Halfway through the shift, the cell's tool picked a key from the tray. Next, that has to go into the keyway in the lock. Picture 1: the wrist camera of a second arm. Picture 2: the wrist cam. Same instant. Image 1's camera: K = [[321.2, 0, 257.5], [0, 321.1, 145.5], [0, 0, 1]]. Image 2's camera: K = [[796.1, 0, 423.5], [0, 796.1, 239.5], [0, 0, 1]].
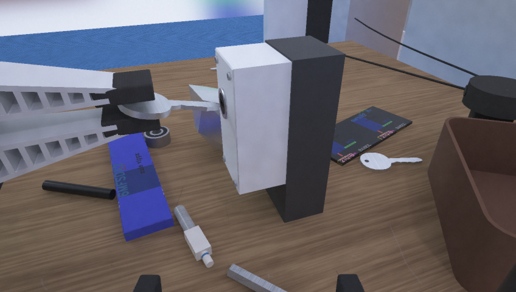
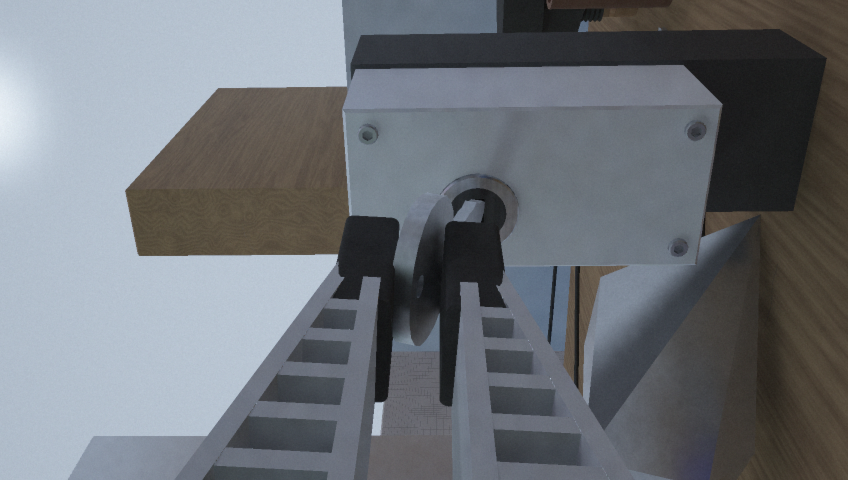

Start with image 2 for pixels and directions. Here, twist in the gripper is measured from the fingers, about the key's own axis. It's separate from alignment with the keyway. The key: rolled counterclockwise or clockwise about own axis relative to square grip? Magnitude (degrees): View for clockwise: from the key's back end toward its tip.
Clockwise, 1.3°

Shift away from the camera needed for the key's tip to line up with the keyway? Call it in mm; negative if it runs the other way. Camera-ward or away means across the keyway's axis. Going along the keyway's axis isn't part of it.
3.5

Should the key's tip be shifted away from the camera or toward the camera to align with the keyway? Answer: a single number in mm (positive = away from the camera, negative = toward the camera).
3.5

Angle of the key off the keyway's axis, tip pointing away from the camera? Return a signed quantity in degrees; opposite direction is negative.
11.5

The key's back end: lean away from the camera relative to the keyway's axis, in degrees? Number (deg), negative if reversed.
-11.5

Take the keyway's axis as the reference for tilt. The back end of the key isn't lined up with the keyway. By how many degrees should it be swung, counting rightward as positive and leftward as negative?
+14.6°

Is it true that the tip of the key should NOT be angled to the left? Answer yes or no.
no

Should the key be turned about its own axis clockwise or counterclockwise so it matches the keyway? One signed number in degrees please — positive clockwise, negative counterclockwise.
-4.2

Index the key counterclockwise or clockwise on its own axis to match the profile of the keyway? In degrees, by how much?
Counterclockwise, 4.2°
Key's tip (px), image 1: (218, 107)
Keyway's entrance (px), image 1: (222, 103)
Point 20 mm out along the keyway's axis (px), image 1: (189, 108)
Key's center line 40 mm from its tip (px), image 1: (151, 104)
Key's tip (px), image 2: (478, 206)
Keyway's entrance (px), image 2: (477, 214)
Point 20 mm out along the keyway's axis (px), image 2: (481, 256)
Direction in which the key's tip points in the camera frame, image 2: [0.29, -0.30, 0.91]
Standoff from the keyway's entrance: 2.8 mm
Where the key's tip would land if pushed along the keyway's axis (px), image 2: (478, 200)
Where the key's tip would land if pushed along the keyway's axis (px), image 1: (223, 106)

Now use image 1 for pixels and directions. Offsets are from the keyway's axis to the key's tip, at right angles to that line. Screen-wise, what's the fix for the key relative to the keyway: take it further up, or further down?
Take it further up on the screen.

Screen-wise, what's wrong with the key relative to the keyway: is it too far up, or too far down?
It's too far down on the screen.

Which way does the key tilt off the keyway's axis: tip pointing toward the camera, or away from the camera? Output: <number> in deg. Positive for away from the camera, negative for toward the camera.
15.8
